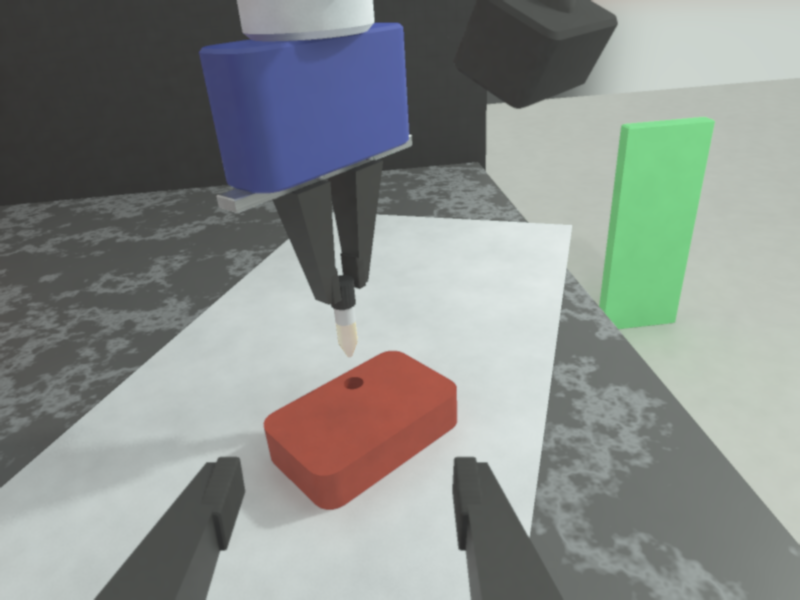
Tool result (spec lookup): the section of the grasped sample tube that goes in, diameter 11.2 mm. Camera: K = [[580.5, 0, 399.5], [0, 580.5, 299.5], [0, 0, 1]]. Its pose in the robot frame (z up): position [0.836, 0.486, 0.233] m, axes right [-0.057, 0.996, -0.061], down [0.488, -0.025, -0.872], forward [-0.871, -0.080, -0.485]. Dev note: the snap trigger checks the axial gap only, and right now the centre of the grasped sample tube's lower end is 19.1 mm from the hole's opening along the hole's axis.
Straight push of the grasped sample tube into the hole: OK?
Yes. It's lined up and straight, so slide it straight in.
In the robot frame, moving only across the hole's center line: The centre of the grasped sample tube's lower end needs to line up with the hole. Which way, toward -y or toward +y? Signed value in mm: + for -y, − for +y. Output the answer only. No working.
-0.4
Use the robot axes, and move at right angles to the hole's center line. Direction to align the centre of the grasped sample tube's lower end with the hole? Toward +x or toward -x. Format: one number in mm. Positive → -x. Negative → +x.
-0.2
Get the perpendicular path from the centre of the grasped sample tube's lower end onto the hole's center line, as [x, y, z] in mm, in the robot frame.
[0.2, 0.4, 0.0]
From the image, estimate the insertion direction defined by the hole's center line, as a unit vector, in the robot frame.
[0.00, 0.00, -1.00]
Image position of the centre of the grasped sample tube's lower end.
(349, 356)
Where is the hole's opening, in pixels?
(353, 383)
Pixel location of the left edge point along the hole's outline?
(343, 384)
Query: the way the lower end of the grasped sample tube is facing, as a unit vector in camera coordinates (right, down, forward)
[0.06, 0.87, 0.48]
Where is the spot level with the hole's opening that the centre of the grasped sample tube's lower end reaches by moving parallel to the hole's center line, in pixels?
(353, 382)
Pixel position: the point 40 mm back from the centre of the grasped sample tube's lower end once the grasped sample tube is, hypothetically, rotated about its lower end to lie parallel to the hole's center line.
(342, 295)
